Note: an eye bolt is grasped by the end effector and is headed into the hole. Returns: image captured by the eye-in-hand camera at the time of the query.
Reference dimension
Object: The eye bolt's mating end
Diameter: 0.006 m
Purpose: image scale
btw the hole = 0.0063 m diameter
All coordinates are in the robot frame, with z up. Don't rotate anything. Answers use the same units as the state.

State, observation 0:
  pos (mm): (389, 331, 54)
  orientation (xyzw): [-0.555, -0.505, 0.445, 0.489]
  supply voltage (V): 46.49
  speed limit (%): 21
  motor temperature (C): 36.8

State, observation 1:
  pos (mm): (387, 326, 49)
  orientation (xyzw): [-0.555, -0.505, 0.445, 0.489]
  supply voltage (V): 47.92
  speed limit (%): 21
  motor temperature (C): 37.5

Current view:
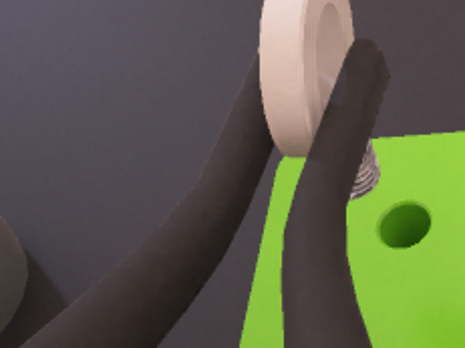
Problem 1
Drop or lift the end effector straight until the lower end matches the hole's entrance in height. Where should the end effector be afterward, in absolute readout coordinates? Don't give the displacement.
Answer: (387, 326, 31)

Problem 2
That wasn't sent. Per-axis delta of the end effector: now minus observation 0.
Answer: (-2, -5, -5)

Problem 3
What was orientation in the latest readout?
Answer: [-0.555, -0.505, 0.445, 0.489]

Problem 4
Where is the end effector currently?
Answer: (387, 326, 49)

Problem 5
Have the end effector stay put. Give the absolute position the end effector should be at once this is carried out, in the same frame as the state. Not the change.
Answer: (387, 326, 49)
